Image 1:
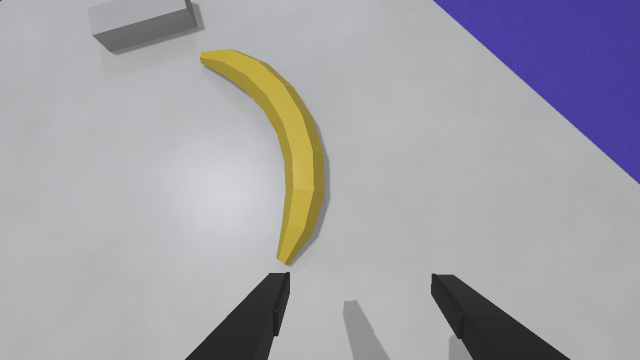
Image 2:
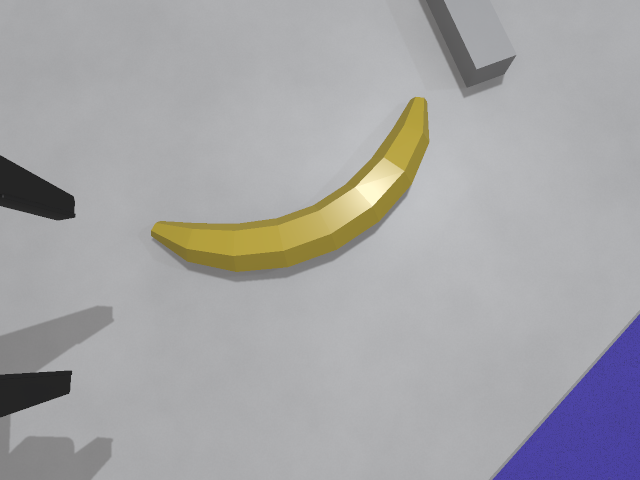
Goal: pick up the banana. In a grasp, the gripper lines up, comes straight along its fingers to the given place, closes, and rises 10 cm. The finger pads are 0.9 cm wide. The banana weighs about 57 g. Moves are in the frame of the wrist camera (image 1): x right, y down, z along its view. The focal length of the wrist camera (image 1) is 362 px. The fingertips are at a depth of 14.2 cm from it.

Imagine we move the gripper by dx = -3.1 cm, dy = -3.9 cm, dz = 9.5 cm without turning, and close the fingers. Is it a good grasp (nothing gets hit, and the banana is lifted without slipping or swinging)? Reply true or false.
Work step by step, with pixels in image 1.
Open fingertips: (254, 181) and (338, 181)
Their height above the table: 0.9 cm
Way in: clear.
The fingers overlap it by 1.5 cm from their tips.
Width at the pads: 2.5 cm
Once gripped, the pads press on it head-on.
Weight: about 57 g
Center of mass: (280, 131)
The pads can hold that.
Answer: true

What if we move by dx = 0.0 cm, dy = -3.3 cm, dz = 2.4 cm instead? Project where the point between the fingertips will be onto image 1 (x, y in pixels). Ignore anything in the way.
(354, 195)

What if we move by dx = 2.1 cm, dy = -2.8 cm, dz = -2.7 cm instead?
(435, 218)
